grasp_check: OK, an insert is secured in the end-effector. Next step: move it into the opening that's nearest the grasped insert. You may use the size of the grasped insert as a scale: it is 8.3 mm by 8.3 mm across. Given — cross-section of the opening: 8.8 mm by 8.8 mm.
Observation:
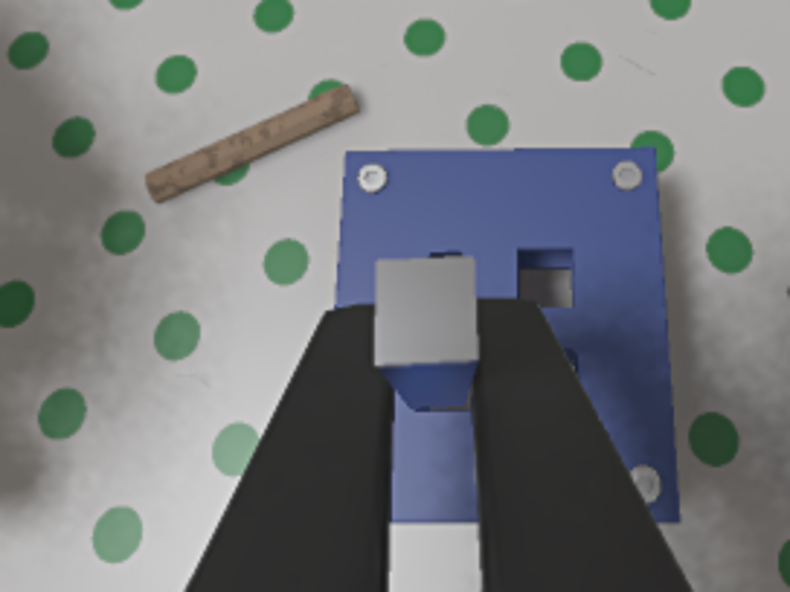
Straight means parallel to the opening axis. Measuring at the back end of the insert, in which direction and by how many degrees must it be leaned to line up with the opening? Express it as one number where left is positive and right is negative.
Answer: +5°
